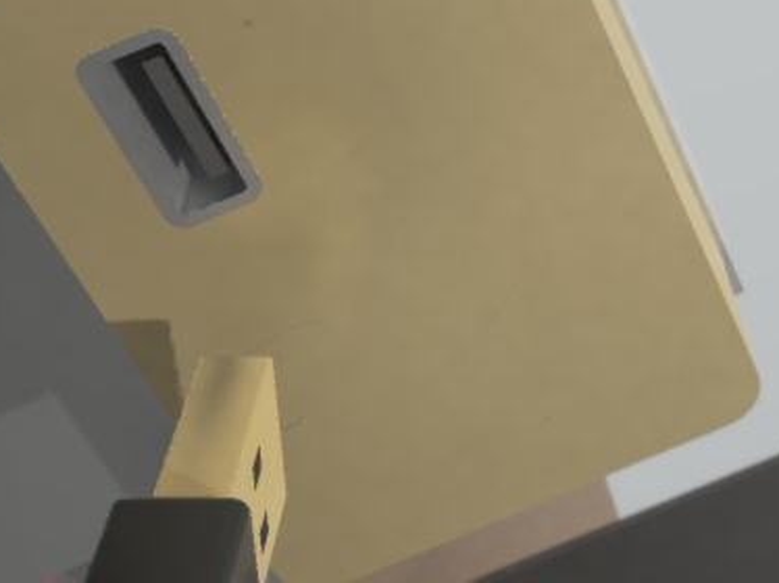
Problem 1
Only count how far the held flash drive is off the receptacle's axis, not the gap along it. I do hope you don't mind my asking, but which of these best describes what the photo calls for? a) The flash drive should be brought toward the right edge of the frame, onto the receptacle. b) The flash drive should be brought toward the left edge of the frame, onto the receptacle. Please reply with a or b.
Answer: b
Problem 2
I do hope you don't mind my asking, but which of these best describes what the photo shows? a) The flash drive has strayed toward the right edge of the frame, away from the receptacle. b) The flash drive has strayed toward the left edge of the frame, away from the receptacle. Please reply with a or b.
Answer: a
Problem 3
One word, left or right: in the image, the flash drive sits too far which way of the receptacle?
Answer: right
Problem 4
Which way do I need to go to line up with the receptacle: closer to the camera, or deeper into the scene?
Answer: Closer to the camera.
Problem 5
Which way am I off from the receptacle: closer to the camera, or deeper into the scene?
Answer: Deeper into the scene.
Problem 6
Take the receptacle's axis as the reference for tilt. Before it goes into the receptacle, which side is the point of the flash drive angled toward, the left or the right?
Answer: It's angled toward the right.
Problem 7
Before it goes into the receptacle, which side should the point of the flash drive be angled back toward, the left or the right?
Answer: It should be angled back toward the left.
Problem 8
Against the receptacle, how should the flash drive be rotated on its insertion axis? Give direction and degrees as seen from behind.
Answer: Anticlockwise 21°
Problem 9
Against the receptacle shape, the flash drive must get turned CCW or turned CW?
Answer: CCW
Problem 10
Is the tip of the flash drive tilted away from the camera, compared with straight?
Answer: No
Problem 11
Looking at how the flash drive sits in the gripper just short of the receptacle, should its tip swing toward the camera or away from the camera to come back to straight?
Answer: Its tip should swing 4° away from the camera.
